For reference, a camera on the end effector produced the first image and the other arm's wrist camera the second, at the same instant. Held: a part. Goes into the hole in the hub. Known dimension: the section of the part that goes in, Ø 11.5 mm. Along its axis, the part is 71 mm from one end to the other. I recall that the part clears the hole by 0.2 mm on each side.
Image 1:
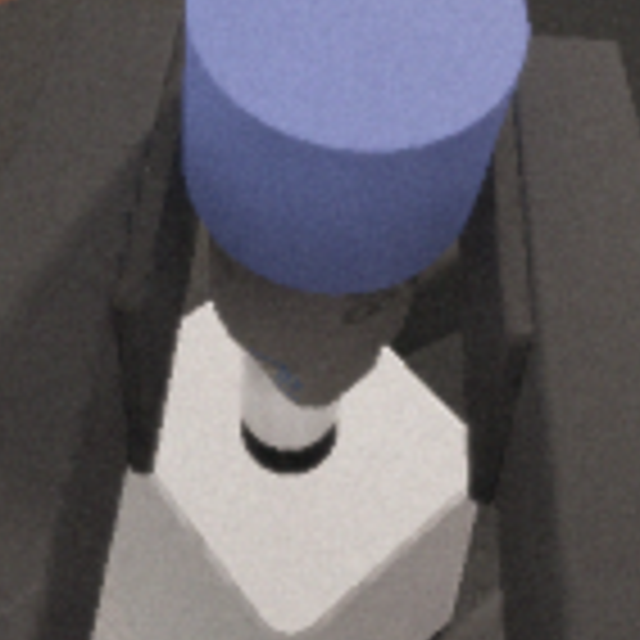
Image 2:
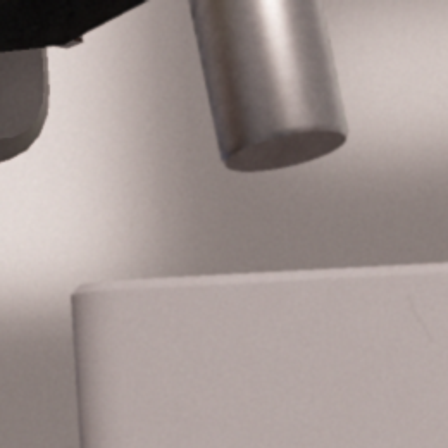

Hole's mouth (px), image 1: (289, 427)
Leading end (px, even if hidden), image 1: (288, 397)
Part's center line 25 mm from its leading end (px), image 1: (306, 296)
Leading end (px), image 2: (285, 152)
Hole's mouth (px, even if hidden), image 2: (318, 285)
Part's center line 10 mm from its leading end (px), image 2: (263, 40)
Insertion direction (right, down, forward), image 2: [0.05, 0.99, 0.11]
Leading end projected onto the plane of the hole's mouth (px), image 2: (291, 288)
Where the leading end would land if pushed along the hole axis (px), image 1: (286, 454)
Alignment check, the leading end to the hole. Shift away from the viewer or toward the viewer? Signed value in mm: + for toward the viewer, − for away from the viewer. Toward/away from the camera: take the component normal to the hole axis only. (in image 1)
-3.4
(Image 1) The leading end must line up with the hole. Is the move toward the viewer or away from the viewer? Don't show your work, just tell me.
Away
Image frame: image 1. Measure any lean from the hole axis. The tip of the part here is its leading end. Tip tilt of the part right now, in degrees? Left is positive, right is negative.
+3°
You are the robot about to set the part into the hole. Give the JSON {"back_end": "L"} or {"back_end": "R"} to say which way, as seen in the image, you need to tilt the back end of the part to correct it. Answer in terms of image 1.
{"back_end": "L"}
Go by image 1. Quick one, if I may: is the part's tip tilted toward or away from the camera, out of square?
Away
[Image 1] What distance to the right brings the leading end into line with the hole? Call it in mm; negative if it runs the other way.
0.2
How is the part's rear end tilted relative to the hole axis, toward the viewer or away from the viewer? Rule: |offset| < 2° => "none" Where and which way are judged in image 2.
Away
